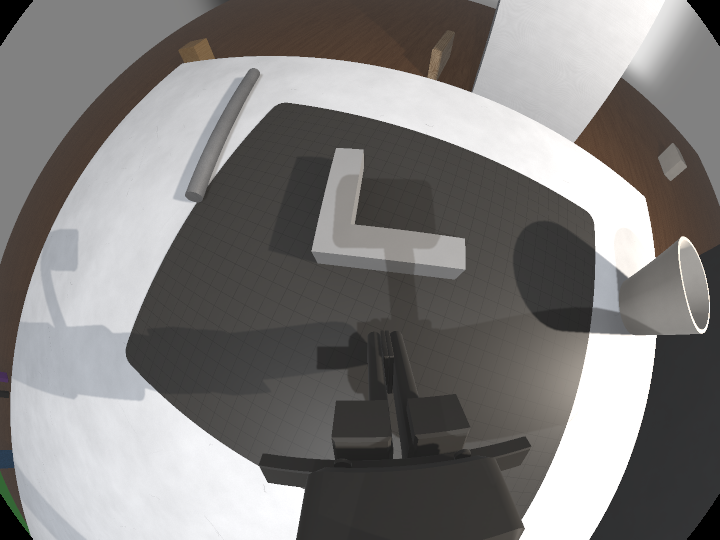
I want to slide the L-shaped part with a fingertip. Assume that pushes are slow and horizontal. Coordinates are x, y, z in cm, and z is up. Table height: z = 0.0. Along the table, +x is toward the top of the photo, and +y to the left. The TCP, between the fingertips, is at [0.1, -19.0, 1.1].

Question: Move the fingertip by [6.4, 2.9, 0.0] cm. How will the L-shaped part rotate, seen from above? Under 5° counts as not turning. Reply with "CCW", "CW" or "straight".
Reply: CW
